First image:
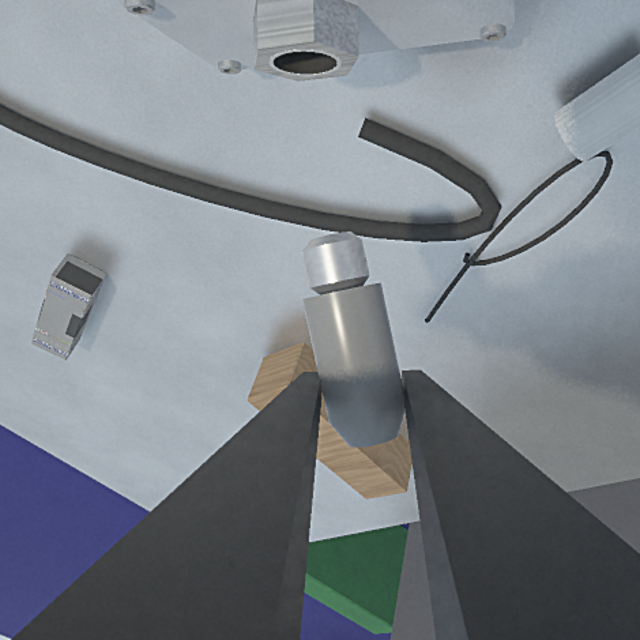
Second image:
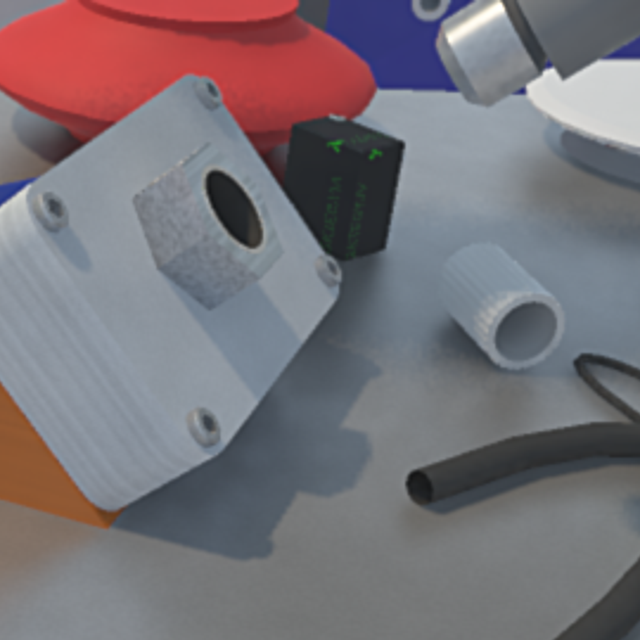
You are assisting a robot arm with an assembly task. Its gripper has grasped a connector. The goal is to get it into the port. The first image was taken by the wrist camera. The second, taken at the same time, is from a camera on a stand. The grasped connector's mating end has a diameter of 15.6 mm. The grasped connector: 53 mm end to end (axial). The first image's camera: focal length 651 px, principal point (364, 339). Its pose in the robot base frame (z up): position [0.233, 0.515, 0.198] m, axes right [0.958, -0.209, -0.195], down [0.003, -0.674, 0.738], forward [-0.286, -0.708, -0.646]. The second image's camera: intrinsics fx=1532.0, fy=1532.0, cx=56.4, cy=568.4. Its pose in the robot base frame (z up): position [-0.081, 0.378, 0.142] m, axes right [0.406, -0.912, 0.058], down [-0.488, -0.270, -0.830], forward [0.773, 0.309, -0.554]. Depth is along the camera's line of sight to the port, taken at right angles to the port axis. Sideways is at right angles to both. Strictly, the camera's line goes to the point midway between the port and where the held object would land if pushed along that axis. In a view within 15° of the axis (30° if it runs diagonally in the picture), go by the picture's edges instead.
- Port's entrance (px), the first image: (305, 63)
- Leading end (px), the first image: (330, 236)
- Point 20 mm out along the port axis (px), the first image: (307, 145)
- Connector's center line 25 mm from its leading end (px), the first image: (350, 333)
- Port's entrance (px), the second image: (234, 209)
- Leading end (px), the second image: (452, 73)
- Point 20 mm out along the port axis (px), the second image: (325, 147)
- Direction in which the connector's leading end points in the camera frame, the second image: [-0.79, 0.42, 0.44]
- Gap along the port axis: 0.0427 m
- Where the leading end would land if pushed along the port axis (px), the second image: (249, 210)
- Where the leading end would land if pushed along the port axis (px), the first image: (326, 63)

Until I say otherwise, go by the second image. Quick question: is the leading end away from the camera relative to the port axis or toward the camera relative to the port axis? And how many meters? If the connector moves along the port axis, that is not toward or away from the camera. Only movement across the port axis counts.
0.0051 m away

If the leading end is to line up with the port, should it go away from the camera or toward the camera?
Toward

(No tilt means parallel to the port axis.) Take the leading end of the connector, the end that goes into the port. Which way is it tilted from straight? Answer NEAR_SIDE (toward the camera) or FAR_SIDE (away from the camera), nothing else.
NEAR_SIDE

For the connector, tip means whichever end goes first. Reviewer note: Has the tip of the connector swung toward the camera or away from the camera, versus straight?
The tip has swung 11° toward the camera.
